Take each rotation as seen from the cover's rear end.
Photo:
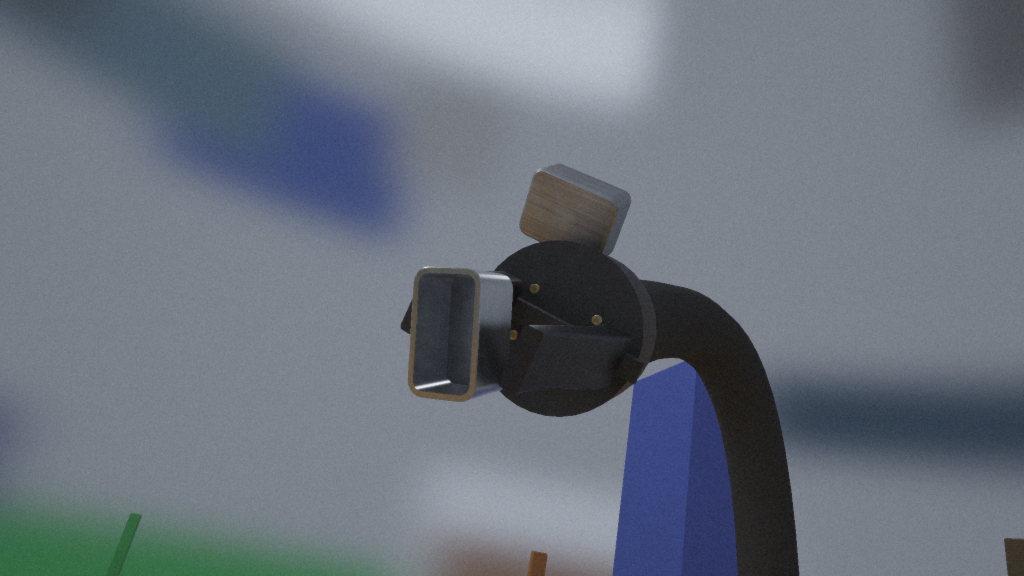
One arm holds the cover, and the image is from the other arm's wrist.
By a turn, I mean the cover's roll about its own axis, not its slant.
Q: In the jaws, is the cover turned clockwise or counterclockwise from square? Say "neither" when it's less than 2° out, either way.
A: clockwise
